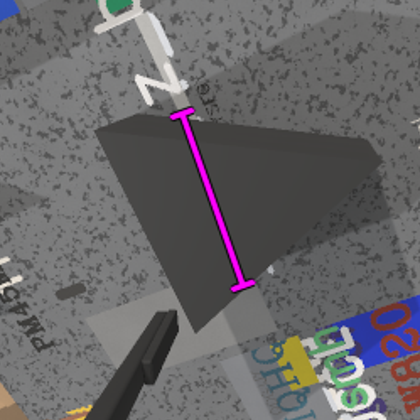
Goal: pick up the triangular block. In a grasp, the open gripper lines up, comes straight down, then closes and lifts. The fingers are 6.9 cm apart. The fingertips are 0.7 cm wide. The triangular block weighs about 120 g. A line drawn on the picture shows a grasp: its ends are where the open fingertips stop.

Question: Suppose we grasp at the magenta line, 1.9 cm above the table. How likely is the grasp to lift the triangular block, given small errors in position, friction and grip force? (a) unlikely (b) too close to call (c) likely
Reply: c
